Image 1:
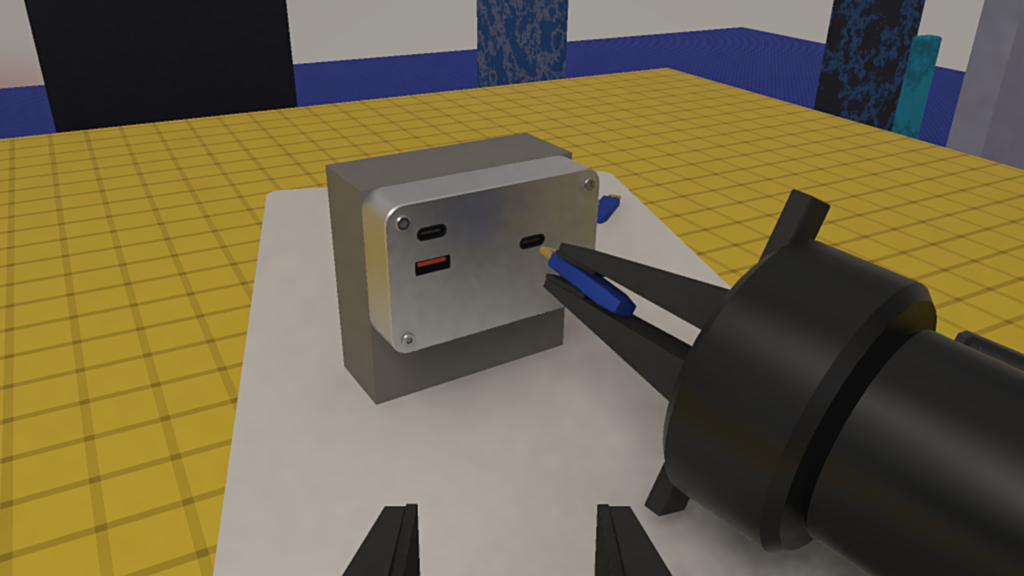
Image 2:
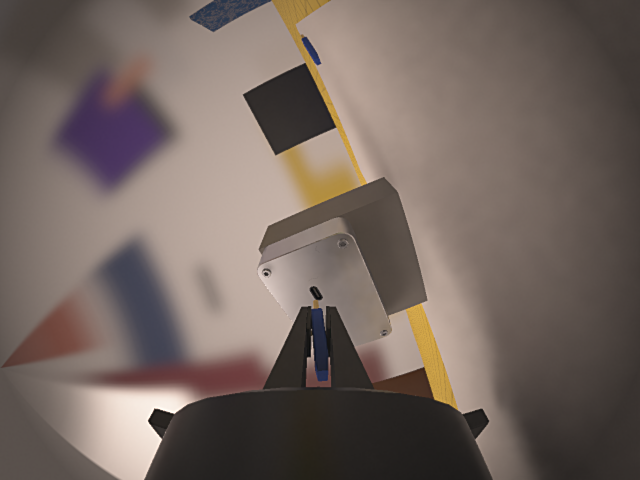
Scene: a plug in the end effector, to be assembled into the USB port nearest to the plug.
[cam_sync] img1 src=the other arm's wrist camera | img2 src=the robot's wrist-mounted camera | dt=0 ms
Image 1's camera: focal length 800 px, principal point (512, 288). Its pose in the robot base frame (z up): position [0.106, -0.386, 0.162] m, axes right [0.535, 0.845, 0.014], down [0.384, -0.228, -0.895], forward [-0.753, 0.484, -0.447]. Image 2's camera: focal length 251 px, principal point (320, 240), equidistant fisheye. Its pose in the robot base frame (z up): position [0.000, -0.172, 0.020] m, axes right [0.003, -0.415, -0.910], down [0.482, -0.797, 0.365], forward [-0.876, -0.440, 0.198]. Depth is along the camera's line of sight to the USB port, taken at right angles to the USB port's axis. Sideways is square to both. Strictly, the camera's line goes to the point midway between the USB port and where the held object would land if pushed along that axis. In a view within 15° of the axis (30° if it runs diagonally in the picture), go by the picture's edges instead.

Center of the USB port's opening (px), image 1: (532, 241)
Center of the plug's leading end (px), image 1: (548, 251)
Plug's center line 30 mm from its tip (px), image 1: (605, 293)
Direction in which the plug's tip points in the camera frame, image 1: [-0.53, -0.46, 0.72]
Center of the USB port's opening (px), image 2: (316, 293)
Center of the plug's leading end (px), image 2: (315, 305)
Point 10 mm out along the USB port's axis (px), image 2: (315, 307)
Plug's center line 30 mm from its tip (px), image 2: (320, 355)
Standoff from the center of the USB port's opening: 9 mm
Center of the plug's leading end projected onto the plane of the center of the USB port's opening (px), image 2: (315, 293)
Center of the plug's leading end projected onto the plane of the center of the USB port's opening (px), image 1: (532, 241)

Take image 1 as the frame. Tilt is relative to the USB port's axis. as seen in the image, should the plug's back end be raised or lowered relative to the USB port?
it should be raised.

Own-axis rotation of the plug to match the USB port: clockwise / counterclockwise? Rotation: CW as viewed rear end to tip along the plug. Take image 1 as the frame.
Counterclockwise

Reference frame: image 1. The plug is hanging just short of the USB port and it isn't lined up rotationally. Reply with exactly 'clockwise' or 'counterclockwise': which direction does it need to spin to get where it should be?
counterclockwise

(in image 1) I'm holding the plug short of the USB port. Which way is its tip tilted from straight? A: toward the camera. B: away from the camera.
A

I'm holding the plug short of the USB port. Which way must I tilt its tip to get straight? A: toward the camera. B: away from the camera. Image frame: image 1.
B

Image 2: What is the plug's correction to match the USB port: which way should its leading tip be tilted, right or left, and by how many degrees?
Right, 4 degrees

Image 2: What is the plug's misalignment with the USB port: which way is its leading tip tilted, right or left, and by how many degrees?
Left, 4 degrees
